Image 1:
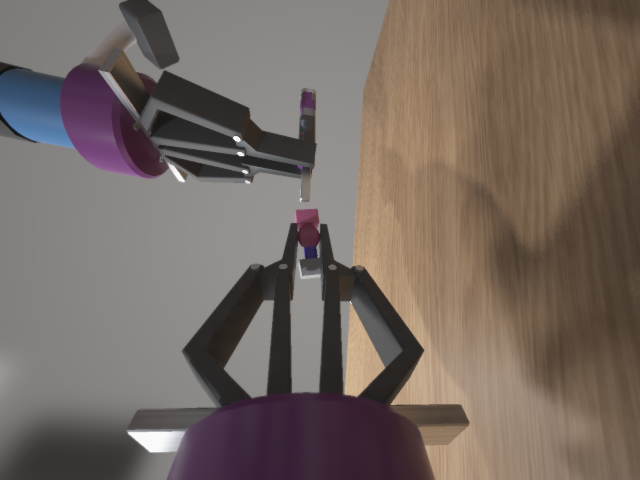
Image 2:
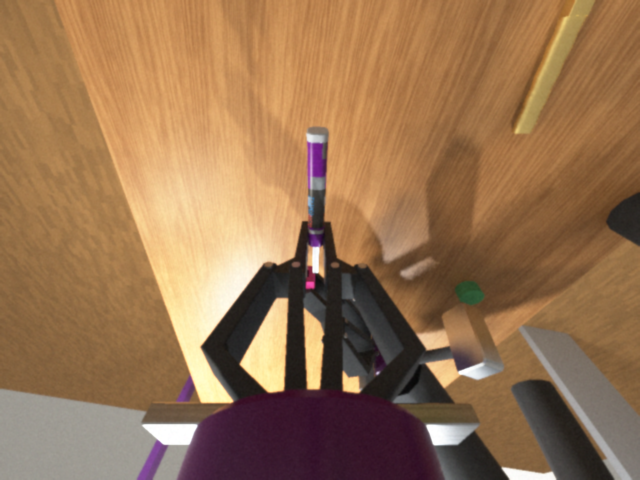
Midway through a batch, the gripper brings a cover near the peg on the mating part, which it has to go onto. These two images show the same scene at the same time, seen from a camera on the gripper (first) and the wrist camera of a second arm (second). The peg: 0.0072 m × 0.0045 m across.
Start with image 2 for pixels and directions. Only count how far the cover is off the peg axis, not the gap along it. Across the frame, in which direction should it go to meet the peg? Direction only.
right
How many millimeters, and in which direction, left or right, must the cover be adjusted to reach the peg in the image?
8.0 mm, right
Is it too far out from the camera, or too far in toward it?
Too far out from the camera, 1.9 mm.
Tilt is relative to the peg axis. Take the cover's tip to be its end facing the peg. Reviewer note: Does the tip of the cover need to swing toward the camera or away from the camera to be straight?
The tip needs to swing 7° away from the camera.
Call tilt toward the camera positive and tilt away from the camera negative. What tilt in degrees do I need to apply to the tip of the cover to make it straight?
-7°
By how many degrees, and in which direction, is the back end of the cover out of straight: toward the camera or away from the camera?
7°, away from the camera
